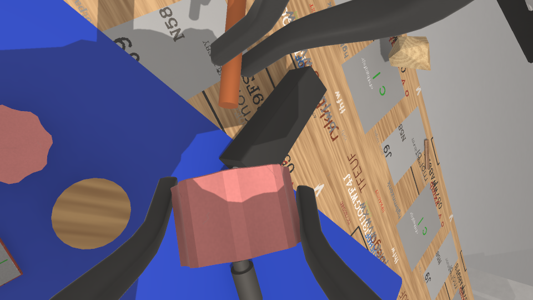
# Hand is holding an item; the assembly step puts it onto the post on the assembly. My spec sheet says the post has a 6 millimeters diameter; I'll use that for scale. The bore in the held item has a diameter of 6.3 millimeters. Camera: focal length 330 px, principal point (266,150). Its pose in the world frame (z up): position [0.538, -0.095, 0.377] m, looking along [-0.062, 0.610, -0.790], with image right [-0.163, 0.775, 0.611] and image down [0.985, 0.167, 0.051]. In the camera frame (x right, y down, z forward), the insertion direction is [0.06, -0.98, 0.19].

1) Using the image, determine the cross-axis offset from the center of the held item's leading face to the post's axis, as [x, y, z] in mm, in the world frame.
[0.0, -3.0, 0.2]
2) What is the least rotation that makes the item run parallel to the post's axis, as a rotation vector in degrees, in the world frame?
[2, 9, -11]
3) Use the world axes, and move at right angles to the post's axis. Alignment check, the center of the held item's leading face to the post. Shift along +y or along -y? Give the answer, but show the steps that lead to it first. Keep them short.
Move right ≈ -2.5 mm, along [-0.09, 0.85, 0.52]
Move to the far side ≈ -1.8 mm, along [0.14, 0.53, -0.84]
y: -2.5 × 0.85 + -1.8 × 0.53 = -3.1 mm
So: -y
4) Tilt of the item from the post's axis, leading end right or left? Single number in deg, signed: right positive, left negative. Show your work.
Leading end at (230,177)
20 mm back along its center line: (242,246)
If it were straight, that would be at (225,247)
The difference has a component of 17.2 px right
At about 3.52 px/mm, that's 17.2 / 3.52 = 4.9 mm
Its tail end leans asin(4.9 / 20) = 14° that way, so its leading end points left
So: -14
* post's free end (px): (228,105)
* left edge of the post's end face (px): (218,104)
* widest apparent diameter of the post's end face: 20 px
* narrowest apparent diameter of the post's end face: 6 px
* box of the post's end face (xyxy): [218, 102, 238, 108]
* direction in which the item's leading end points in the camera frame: [-0.19, -0.96, 0.18]
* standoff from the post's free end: 21.5 mm
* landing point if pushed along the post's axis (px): (236,108)
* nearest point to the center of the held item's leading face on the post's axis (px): (222,176)
